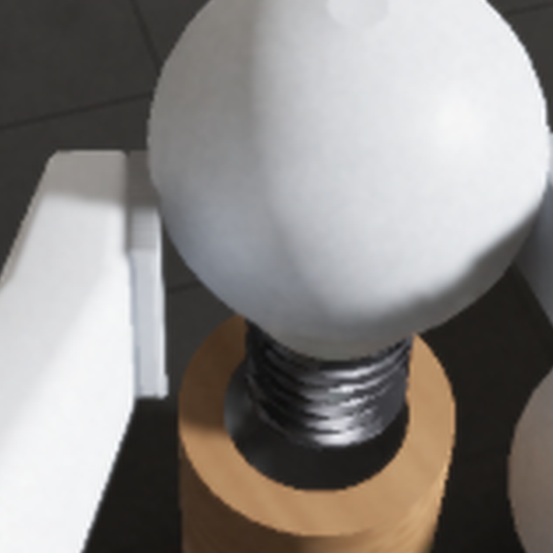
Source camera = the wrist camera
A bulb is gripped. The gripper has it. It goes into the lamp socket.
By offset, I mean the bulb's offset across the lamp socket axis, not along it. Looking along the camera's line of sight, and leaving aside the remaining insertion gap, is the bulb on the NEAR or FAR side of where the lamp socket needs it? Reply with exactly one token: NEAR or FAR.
FAR
